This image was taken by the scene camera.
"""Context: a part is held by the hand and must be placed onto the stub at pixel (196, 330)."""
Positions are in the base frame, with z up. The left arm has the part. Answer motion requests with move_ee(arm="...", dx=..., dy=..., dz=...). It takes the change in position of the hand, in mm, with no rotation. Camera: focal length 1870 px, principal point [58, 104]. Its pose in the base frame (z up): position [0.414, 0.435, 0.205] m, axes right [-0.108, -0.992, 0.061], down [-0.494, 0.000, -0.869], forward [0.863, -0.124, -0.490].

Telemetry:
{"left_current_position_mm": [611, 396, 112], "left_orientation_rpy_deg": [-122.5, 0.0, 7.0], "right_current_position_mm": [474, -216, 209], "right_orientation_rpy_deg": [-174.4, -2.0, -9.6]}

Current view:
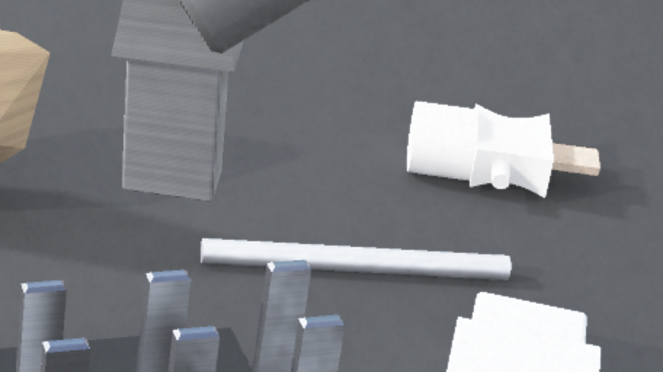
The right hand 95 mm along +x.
move_ee(arm="right", dx=95, dy=0, dz=0)
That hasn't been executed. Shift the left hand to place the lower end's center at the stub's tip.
move_ee(arm="left", dx=2, dy=-6, dz=-25)
